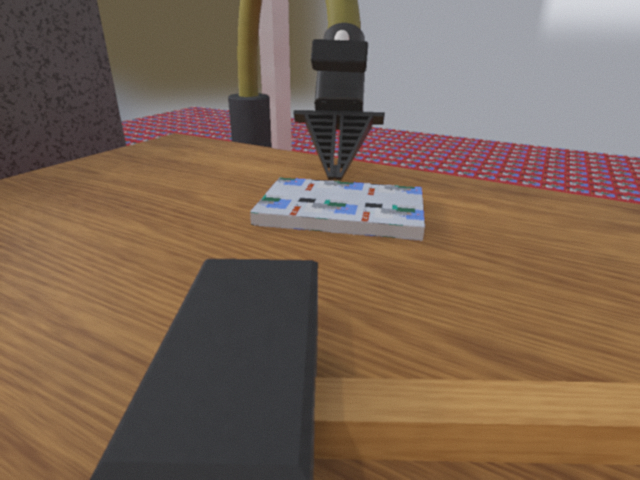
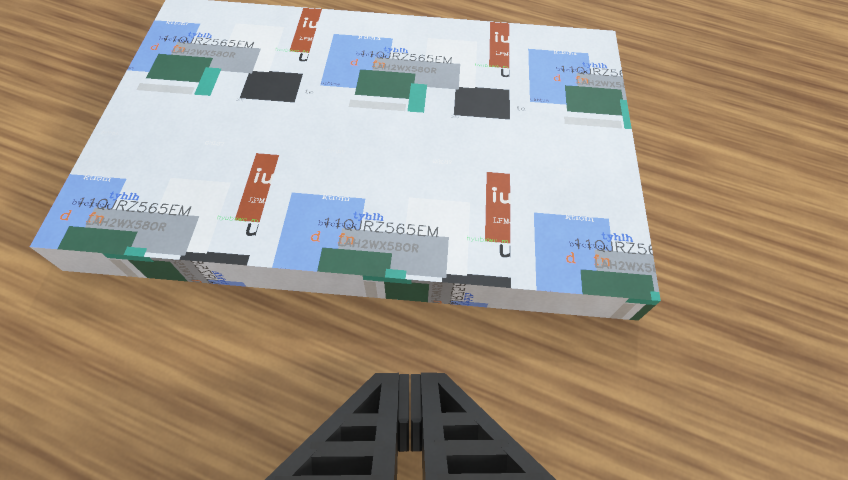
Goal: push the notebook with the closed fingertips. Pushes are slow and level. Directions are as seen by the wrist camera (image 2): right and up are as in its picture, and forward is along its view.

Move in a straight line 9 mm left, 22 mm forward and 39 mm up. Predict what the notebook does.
It slides along with almost no turn.
